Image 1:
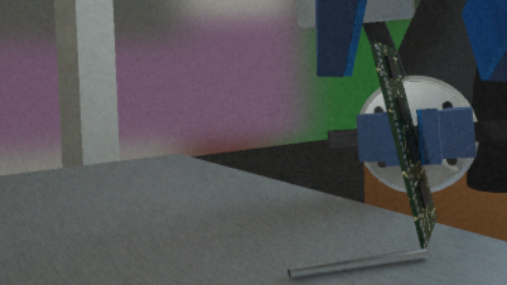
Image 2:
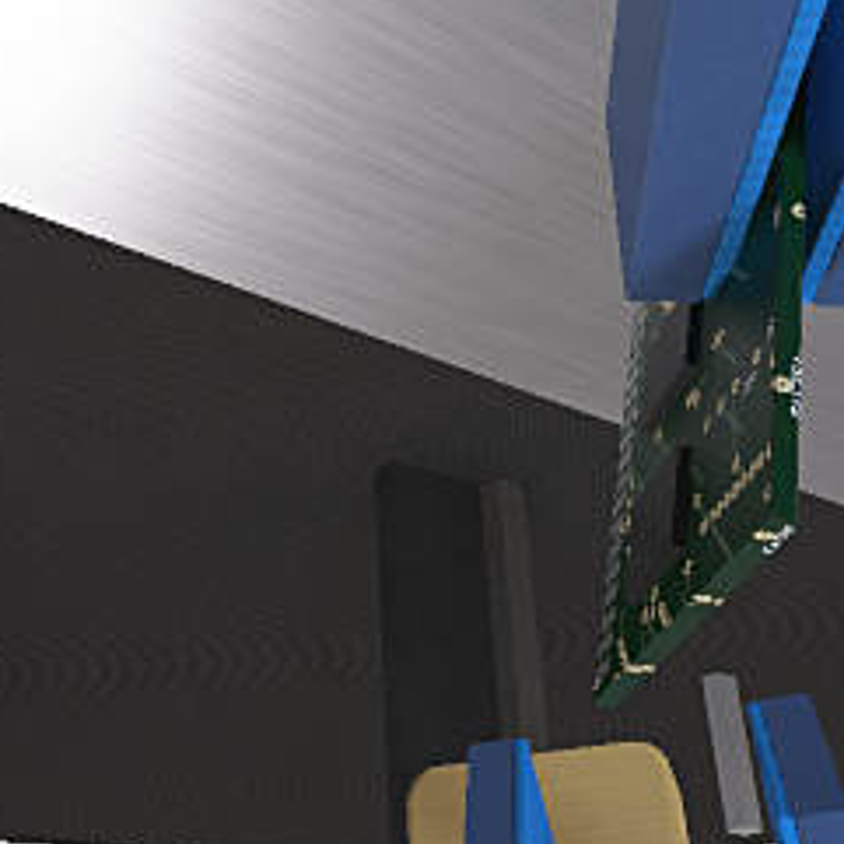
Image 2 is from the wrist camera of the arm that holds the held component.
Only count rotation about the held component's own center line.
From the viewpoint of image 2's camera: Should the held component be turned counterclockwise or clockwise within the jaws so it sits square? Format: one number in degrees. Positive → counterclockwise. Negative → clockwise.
9
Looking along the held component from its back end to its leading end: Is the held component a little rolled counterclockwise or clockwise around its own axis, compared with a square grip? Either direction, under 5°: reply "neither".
Clockwise
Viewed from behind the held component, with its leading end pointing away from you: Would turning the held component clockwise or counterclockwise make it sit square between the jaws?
Counterclockwise
